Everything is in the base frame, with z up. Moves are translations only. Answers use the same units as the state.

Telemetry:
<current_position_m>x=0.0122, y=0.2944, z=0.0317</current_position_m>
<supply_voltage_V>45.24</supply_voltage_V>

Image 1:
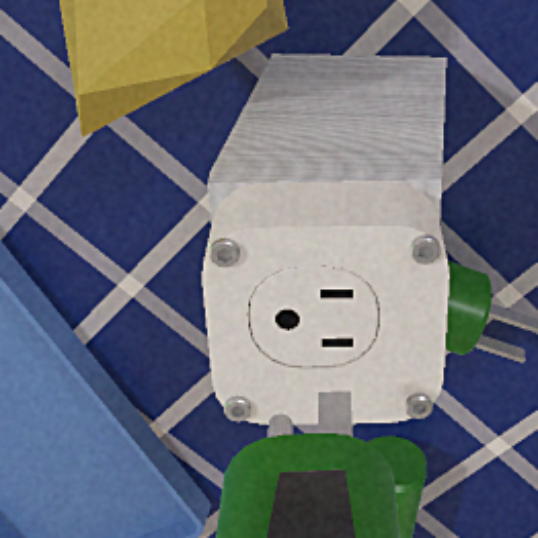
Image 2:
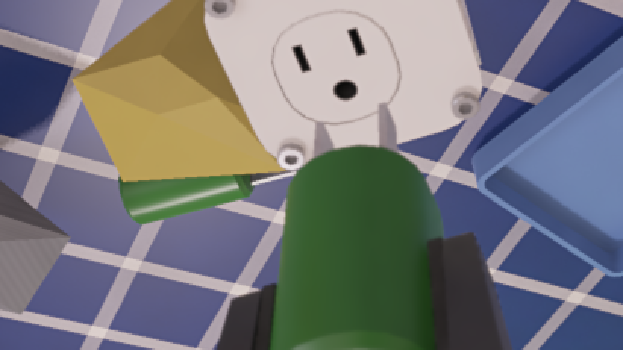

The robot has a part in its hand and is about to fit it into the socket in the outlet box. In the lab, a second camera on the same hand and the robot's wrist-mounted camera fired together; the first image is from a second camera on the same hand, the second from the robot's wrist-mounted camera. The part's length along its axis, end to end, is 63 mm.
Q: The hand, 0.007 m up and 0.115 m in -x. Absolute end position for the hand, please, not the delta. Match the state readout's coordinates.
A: x=-0.1028, y=0.2944, z=0.0387
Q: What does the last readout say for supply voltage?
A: 45.24 V
